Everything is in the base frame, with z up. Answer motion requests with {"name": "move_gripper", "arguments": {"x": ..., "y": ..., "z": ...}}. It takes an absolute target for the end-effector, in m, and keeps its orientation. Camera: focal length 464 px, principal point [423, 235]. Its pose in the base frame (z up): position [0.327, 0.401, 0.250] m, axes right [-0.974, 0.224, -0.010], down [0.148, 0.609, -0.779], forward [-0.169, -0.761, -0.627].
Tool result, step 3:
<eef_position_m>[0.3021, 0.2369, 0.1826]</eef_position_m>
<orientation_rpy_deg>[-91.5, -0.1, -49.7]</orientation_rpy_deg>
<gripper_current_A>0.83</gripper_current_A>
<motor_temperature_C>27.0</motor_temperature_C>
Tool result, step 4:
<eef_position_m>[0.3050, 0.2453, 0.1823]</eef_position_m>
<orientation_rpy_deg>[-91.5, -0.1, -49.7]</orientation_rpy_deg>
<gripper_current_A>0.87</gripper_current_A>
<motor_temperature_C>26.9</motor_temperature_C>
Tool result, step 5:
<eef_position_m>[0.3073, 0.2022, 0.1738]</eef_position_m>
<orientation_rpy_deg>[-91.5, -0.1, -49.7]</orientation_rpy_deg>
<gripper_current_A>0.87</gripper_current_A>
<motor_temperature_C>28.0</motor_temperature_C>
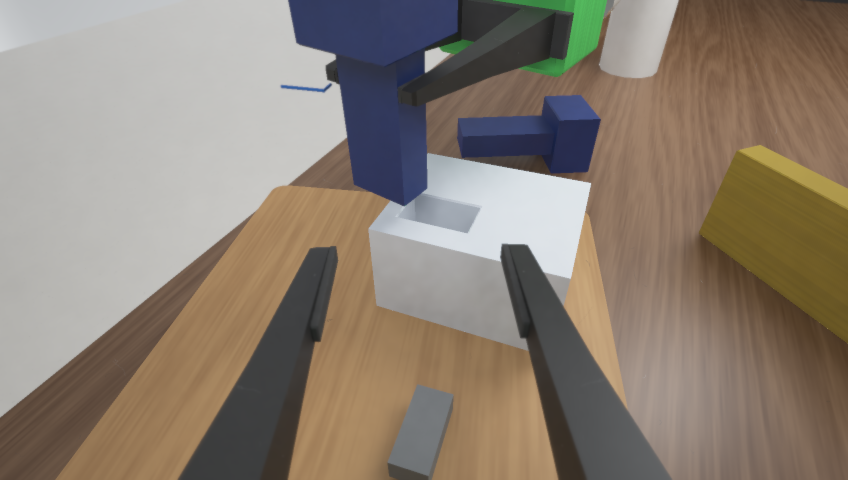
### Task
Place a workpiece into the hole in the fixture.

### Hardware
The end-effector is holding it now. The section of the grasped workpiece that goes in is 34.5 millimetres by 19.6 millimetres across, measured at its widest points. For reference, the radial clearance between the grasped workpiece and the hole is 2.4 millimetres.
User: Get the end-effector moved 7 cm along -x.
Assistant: {"name": "move_gripper", "arguments": {"x": 0.2373, "y": 0.2022, "z": 0.1738}}
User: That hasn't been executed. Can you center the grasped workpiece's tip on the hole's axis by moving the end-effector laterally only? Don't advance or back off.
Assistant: {"name": "move_gripper", "arguments": {"x": 0.2824, "y": 0.2102, "z": 0.1738}}
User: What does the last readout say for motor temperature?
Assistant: 28.0 C
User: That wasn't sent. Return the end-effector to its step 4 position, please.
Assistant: {"name": "move_gripper", "arguments": {"x": 0.3050, "y": 0.2453, "z": 0.1823}}
